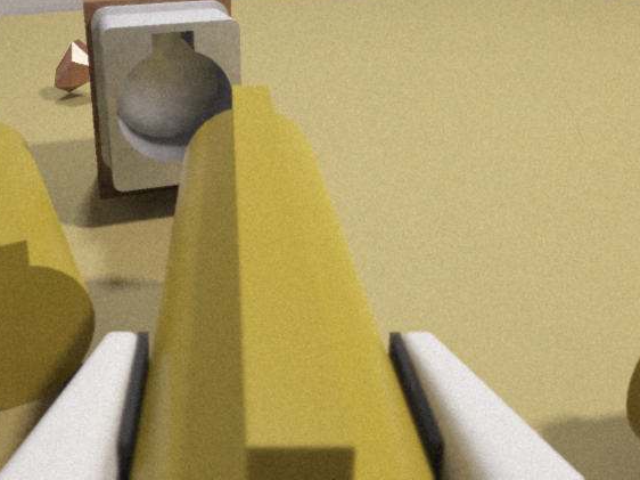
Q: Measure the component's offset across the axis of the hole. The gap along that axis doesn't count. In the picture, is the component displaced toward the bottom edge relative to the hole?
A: Yes
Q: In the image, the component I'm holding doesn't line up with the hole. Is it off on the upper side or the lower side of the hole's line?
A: lower
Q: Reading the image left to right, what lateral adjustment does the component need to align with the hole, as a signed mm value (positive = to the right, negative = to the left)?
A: -8.5 mm
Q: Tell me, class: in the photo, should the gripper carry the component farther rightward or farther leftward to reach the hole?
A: It should carry it farther leftward.
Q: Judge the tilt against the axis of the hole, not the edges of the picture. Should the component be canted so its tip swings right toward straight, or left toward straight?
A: Left
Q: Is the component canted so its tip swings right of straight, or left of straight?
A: Right
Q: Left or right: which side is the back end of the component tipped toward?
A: Left
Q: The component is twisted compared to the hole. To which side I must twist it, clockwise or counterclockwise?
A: Counterclockwise
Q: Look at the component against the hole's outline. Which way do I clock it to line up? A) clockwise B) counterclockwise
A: B
